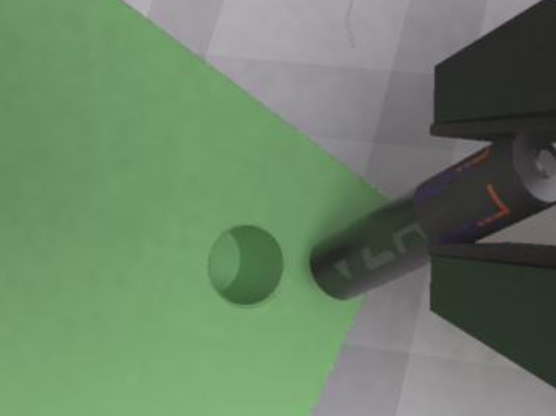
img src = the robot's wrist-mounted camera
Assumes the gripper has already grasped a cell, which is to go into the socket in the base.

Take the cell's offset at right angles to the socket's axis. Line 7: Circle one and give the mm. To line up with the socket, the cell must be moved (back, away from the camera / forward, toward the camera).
Forward, toward the camera, 13 mm
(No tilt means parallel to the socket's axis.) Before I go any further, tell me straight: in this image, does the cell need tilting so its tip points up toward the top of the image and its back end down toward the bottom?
Yes
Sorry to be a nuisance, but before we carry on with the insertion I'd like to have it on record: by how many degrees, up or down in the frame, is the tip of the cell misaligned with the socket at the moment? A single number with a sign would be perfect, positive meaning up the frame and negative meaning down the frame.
-21°
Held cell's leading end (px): [337, 268]
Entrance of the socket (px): [249, 265]
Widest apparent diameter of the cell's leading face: 65 px
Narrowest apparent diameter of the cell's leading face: 51 px
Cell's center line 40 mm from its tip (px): [517, 177]
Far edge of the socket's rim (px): [285, 269]
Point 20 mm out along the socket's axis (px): [327, 275]
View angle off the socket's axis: 29°
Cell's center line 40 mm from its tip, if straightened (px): [523, 291]
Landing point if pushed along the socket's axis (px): [325, 267]
